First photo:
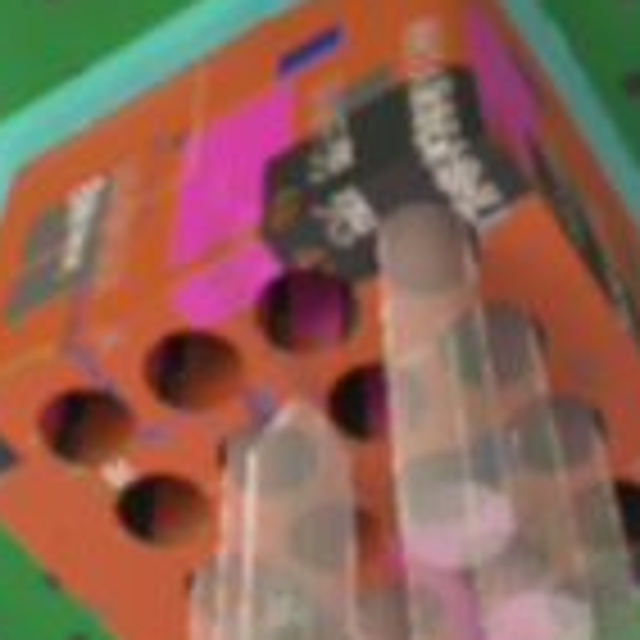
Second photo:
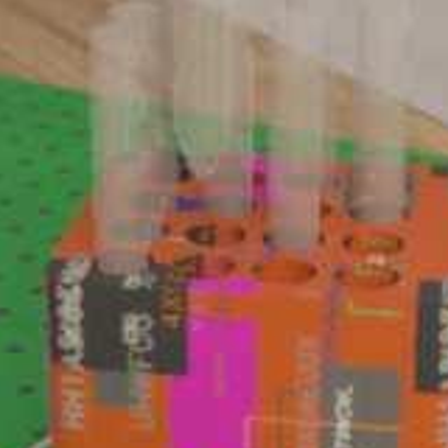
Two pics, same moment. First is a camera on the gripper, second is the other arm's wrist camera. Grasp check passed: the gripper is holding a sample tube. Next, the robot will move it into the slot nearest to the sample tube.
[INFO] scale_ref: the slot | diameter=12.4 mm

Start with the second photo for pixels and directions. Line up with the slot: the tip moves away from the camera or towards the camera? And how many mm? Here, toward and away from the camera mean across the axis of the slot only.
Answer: away, 0.9 mm
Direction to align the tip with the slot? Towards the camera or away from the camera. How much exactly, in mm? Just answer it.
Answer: away, 0.9 mm
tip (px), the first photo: (299, 407)
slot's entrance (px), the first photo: (306, 312)
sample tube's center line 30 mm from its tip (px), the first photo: (299, 608)
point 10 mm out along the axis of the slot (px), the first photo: (307, 363)
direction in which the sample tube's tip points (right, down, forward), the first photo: [0.00, -0.58, 0.82]
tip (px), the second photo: (203, 177)
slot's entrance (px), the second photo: (202, 266)
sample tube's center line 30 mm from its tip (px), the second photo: (201, 24)
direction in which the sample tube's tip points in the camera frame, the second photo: [0.02, 0.96, 0.28]
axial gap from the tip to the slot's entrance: 18.5 mm
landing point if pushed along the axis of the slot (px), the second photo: (204, 268)
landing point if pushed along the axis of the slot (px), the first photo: (299, 309)
